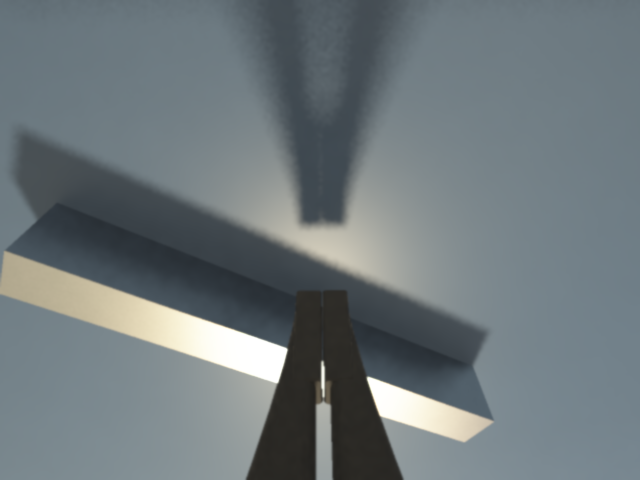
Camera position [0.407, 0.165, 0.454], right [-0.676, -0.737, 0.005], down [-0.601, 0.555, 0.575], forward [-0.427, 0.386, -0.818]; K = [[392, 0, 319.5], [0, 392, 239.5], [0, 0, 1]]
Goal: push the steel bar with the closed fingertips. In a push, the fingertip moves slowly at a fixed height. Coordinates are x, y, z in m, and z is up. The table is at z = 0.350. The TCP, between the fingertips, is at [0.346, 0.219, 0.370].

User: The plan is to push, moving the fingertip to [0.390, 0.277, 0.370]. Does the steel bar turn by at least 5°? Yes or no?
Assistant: Yes
